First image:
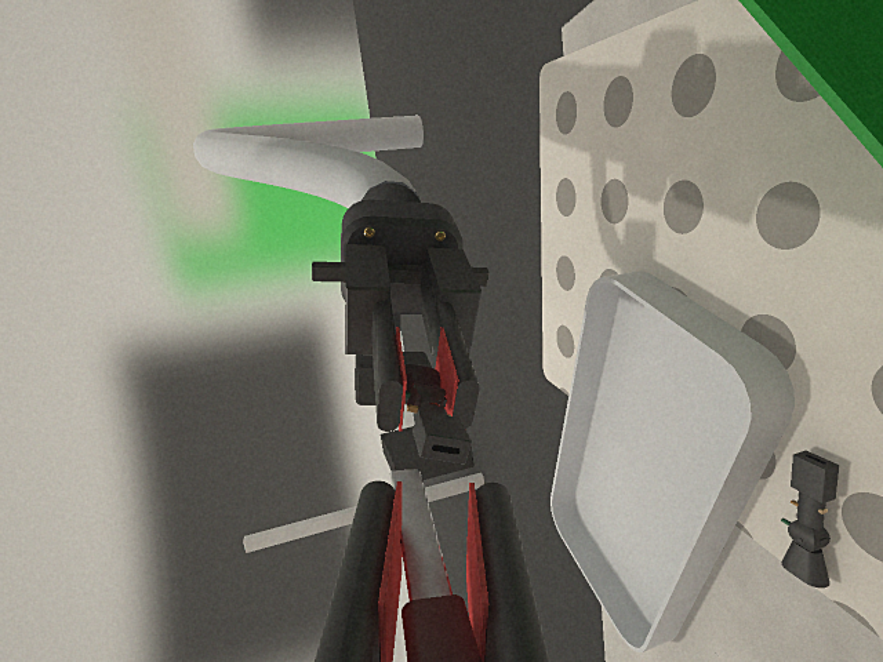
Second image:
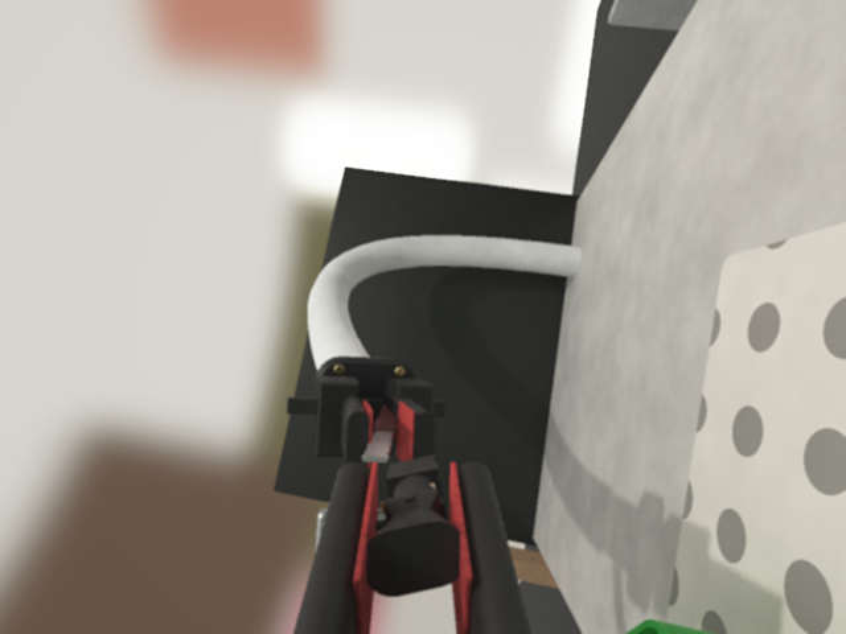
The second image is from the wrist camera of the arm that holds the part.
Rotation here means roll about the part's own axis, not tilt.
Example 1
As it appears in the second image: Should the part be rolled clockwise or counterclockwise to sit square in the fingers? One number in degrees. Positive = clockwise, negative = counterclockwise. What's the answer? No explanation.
12
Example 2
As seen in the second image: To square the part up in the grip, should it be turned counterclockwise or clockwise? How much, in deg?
12° clockwise
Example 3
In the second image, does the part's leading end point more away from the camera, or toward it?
away
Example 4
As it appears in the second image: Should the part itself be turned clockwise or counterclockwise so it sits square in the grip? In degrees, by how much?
12° clockwise
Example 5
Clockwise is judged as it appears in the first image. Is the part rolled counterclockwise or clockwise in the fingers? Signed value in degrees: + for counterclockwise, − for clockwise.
-12
